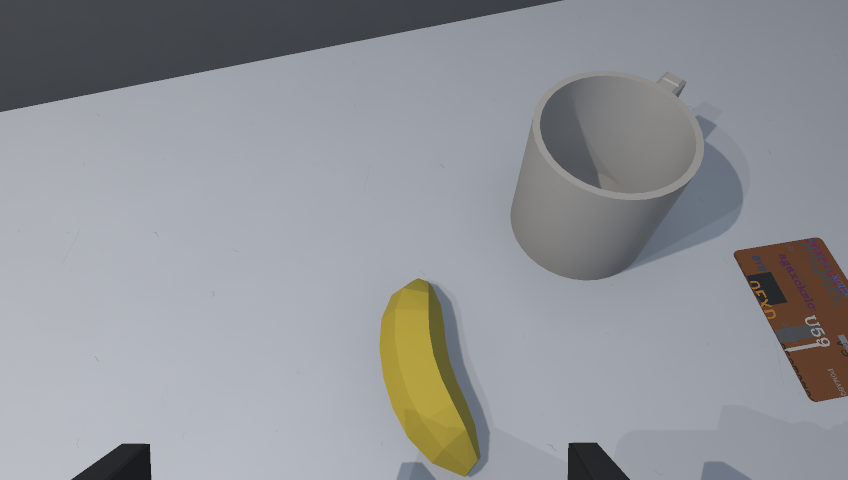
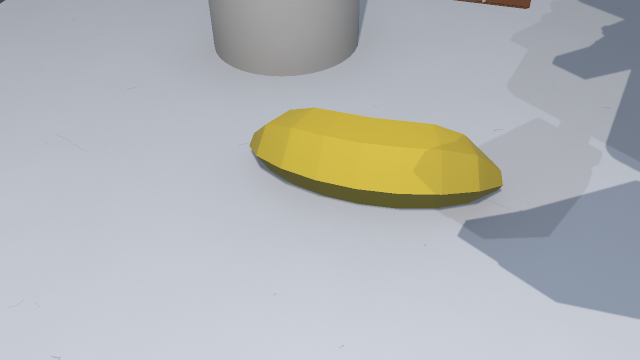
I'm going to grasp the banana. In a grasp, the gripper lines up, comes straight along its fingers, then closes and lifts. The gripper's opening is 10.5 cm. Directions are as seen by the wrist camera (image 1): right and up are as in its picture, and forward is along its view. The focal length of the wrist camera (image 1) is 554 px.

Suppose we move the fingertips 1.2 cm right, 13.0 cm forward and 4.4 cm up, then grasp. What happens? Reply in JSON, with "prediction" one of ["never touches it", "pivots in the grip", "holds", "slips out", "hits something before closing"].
{"prediction": "never touches it"}

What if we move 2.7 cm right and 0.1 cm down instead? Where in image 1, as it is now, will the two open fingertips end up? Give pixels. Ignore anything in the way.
[256, 479] and [673, 478]

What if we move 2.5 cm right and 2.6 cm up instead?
[248, 370] and [664, 369]
